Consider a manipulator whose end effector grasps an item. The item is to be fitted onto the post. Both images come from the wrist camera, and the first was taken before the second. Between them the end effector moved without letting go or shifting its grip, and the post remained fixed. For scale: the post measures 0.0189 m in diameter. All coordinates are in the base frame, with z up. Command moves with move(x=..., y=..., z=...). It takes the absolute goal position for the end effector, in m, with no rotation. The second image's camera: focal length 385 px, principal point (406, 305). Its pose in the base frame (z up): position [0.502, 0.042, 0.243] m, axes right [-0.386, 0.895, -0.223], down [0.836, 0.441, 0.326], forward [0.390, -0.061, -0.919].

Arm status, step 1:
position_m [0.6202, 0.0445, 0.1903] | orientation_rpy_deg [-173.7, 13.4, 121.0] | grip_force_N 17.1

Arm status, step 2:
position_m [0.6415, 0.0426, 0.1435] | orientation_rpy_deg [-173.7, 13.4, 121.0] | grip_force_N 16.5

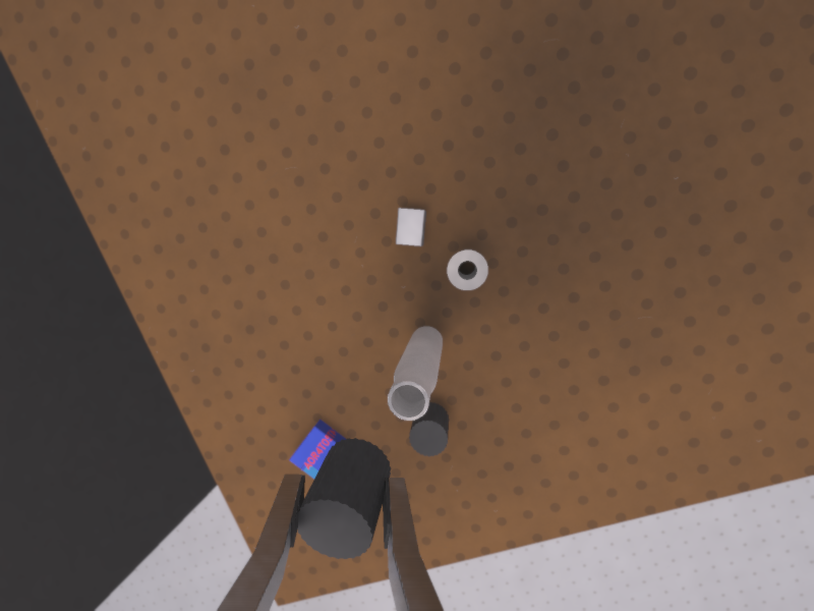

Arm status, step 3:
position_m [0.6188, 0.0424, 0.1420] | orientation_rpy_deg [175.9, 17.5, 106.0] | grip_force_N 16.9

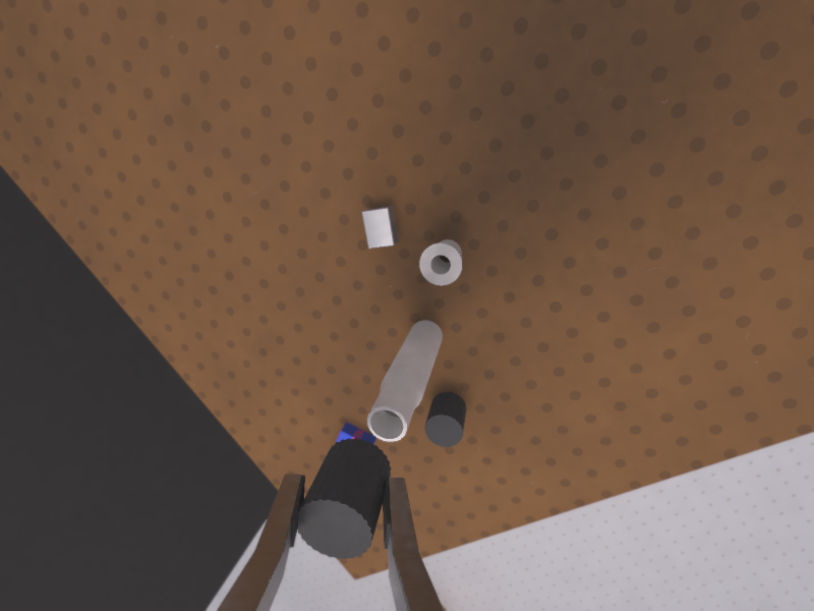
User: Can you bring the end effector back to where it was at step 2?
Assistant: move(x=0.6415, y=0.0426, z=0.1435)
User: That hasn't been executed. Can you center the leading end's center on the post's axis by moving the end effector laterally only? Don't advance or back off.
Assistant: move(x=0.6179, y=0.0460, z=0.1420)
